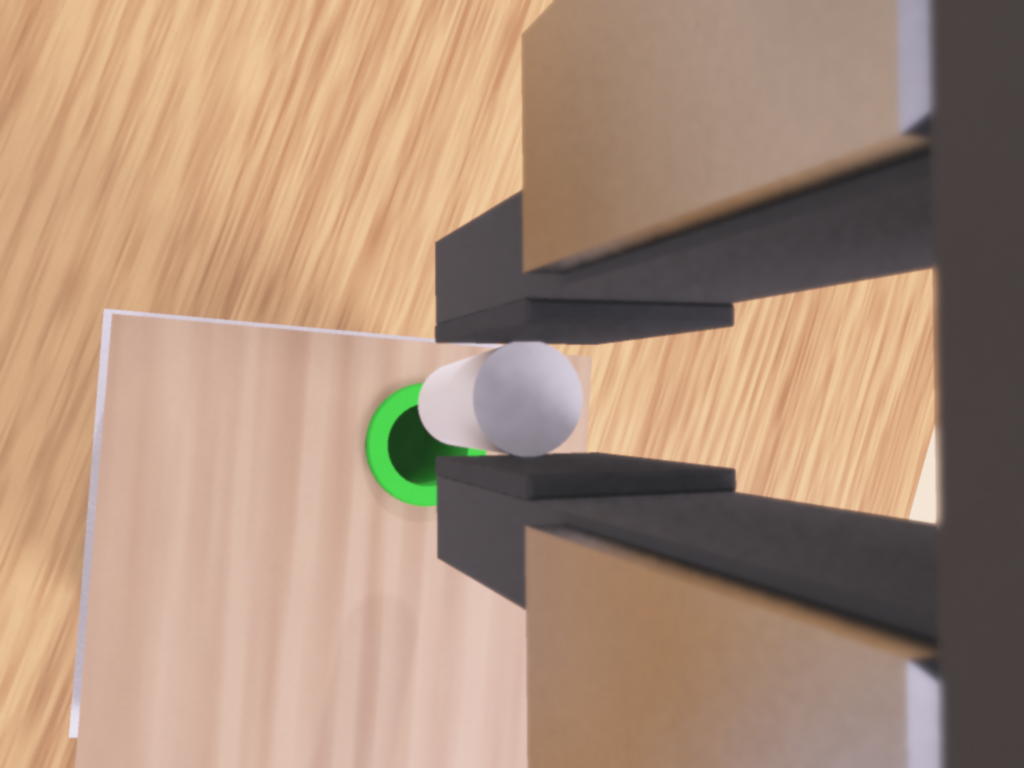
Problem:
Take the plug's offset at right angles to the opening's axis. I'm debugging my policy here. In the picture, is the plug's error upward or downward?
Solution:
Upward

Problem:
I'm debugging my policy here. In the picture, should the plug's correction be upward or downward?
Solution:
Downward

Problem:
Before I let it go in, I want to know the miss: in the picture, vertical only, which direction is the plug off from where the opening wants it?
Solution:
Up
